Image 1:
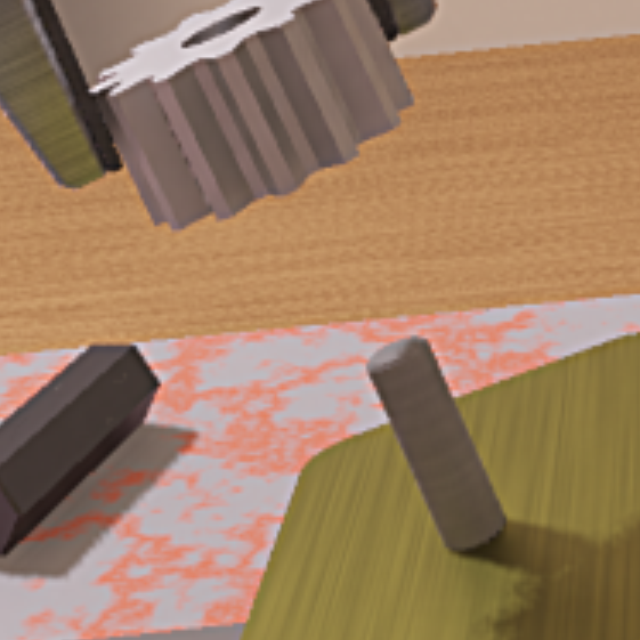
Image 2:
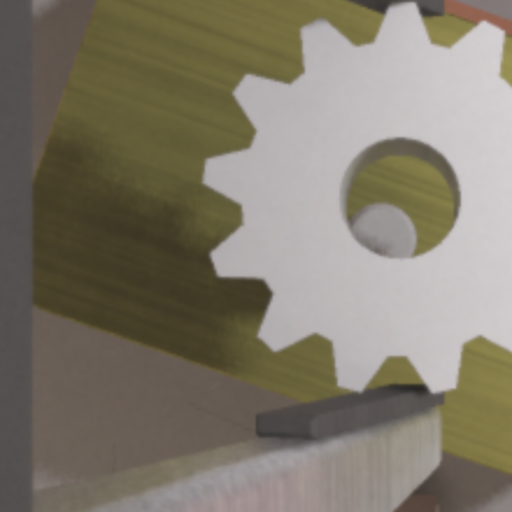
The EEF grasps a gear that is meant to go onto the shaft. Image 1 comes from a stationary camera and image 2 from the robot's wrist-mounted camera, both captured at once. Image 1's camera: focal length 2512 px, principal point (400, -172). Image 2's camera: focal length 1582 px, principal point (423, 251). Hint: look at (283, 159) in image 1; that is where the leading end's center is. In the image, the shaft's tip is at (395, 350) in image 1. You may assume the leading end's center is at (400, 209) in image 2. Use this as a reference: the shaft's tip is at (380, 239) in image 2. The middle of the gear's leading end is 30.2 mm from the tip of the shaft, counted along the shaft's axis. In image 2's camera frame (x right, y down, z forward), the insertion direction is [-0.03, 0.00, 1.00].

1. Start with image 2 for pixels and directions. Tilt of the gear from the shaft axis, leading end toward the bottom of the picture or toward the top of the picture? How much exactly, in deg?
1.6 deg down
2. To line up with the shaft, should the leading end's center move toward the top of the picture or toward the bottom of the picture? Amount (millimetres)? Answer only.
3.1 mm down
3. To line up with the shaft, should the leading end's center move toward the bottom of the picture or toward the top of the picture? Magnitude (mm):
3.1 mm down
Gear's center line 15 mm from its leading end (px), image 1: (237, 60)
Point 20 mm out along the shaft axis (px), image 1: (337, 218)
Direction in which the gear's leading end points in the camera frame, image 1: [0.42, 0.90, 0.12]
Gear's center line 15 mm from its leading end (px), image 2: (400, 201)
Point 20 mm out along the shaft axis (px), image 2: (381, 237)
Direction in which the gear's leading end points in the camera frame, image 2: [-0.01, 0.03, 1.00]
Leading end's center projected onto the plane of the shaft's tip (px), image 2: (396, 215)
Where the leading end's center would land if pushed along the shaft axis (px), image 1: (371, 357)
